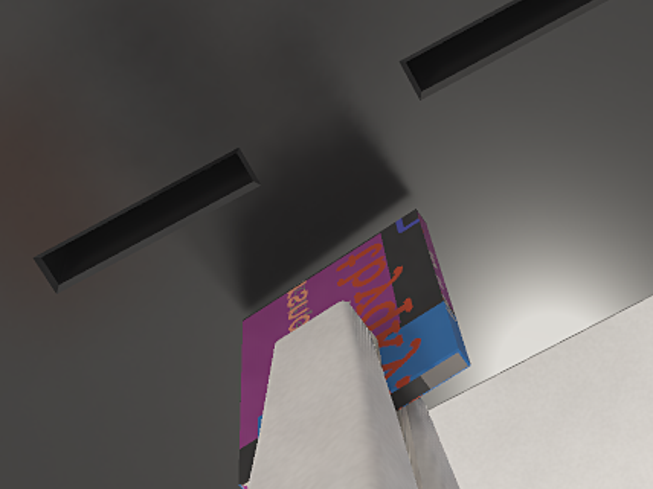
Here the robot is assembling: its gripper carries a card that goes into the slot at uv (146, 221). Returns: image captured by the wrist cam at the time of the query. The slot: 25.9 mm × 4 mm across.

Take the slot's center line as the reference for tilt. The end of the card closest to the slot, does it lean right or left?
It leans right.

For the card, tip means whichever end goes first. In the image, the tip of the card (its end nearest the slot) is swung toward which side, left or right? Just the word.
right

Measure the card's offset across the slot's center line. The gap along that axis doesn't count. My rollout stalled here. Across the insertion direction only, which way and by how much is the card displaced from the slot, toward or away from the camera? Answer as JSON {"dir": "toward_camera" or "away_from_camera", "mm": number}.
{"dir": "away_from_camera", "mm": 6.7}

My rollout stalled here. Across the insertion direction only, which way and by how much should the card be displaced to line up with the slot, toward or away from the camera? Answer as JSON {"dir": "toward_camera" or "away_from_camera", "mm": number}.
{"dir": "toward_camera", "mm": 6.7}

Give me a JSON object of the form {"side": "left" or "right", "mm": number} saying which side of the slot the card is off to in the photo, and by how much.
{"side": "right", "mm": 21.0}

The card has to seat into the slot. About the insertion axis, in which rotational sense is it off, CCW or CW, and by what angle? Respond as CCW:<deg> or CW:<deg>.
CCW:6.5

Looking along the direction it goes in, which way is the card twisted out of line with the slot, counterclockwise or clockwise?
It's twisted 6.5° counterclockwise out of line.
